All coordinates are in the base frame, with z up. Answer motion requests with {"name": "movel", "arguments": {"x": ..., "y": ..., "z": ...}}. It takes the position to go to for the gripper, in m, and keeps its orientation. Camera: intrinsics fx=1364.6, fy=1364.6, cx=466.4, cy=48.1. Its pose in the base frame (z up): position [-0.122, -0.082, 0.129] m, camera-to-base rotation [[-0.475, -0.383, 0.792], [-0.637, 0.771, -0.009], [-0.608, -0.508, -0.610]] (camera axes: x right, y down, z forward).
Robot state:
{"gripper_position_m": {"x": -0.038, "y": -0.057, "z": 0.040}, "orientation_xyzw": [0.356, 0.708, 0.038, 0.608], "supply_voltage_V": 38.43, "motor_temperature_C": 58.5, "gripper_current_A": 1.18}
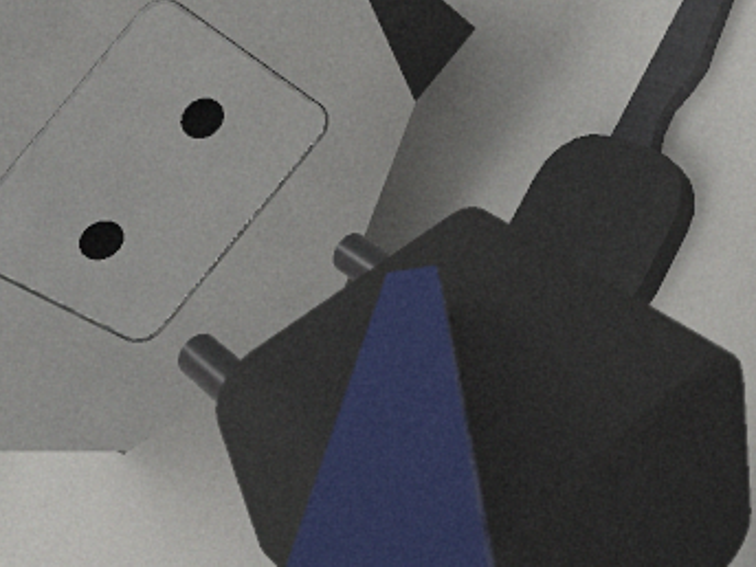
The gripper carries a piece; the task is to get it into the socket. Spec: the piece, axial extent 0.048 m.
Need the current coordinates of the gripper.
{"x": -0.038, "y": -0.057, "z": 0.040}
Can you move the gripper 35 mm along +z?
{"name": "movel", "arguments": {"x": -0.038, "y": -0.057, "z": 0.075}}
